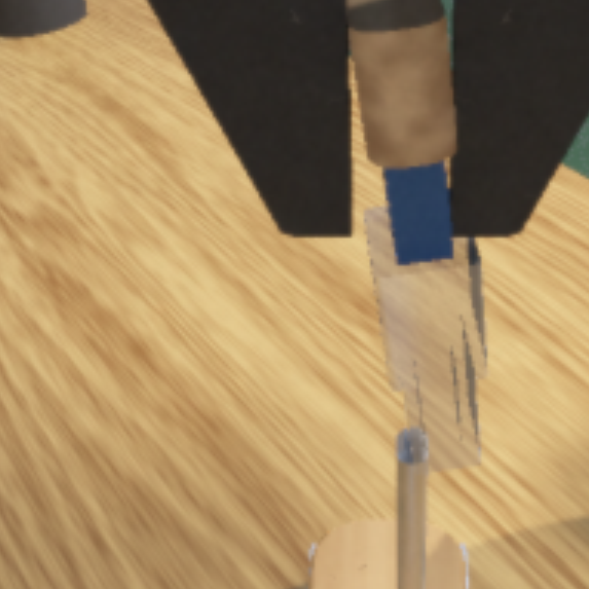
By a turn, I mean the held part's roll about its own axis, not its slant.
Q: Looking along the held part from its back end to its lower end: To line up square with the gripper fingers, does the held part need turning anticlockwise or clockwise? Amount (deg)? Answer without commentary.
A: 6° clockwise
